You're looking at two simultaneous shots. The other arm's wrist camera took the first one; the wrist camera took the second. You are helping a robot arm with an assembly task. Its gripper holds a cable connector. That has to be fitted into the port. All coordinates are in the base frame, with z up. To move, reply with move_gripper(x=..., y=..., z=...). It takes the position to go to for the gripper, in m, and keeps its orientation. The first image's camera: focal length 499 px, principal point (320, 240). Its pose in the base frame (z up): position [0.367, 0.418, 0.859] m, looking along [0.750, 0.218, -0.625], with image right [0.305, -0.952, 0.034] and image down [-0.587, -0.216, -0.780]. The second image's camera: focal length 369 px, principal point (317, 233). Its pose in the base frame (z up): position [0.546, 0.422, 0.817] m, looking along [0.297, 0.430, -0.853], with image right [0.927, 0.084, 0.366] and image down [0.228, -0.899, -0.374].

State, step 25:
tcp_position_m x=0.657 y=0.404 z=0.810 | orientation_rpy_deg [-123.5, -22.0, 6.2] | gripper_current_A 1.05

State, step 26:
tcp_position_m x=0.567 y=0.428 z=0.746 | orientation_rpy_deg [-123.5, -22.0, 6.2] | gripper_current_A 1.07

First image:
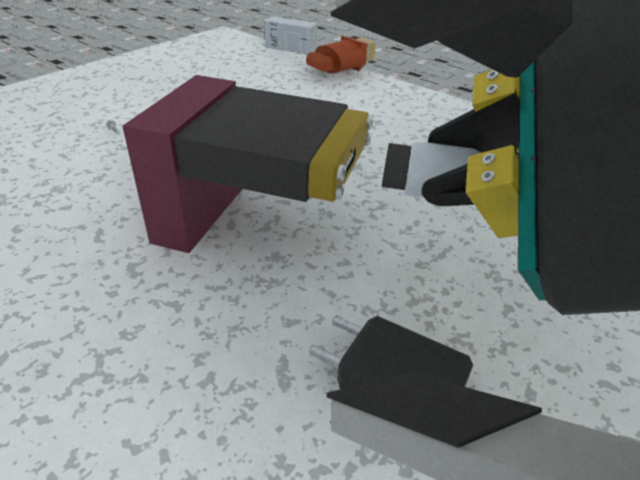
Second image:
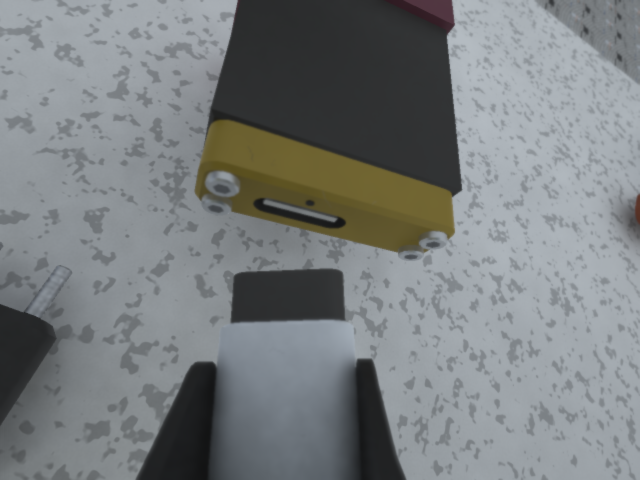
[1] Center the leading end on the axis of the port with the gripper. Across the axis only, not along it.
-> move_gripper(x=0.569, y=0.428, z=0.742)
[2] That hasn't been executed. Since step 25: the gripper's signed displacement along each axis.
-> x=-0.090 y=0.024 z=-0.064
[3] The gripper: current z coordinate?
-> 0.746 m
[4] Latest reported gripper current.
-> 1.07 A
